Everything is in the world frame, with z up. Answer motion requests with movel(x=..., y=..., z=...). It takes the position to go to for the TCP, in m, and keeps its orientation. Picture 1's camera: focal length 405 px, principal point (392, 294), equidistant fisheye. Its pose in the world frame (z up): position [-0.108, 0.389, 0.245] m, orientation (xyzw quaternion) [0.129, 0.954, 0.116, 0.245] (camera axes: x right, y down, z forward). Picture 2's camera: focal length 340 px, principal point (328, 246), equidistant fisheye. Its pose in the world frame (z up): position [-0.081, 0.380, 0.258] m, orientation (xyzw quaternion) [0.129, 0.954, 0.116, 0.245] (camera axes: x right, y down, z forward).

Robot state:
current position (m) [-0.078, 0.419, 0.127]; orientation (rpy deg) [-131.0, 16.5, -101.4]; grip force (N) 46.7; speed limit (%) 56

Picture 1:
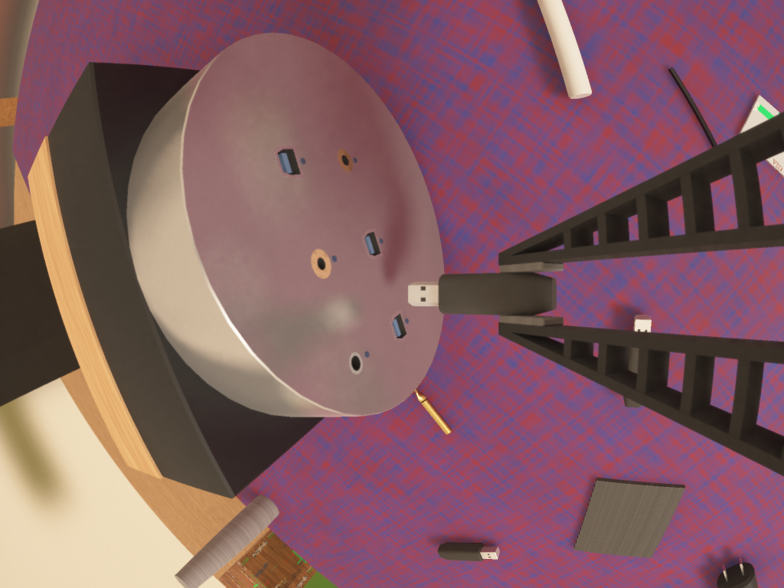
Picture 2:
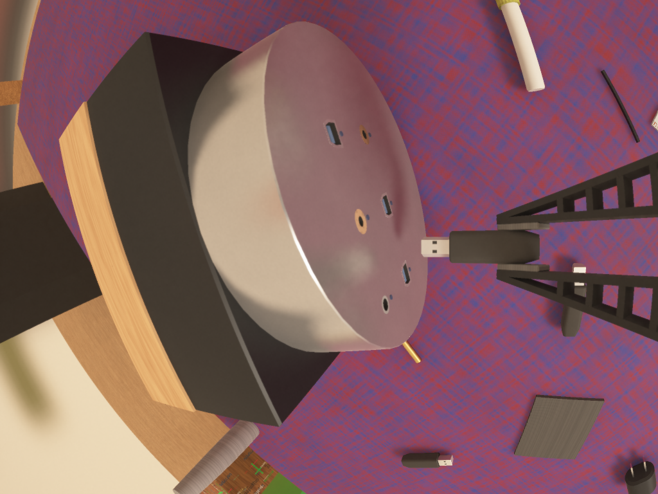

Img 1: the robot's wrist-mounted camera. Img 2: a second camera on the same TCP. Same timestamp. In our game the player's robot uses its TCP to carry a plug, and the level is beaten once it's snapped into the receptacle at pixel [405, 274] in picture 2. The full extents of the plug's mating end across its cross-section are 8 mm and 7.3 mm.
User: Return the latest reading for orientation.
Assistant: [-131.0, 16.5, -101.4]

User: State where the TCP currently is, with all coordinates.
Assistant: [-0.078, 0.419, 0.127]
